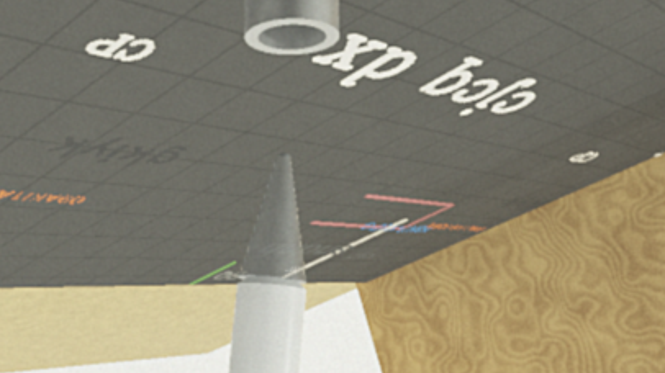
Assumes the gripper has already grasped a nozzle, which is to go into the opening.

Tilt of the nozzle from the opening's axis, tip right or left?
Right
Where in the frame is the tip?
(283, 154)
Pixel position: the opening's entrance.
(292, 37)
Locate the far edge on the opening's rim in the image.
(292, 49)
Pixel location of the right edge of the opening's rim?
(326, 36)
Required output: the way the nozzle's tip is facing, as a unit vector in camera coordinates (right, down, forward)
[0.08, -0.95, 0.31]
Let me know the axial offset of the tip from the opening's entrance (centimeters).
1.69
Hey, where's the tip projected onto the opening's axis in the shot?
(295, 152)
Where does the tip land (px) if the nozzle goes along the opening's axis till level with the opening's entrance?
(281, 39)
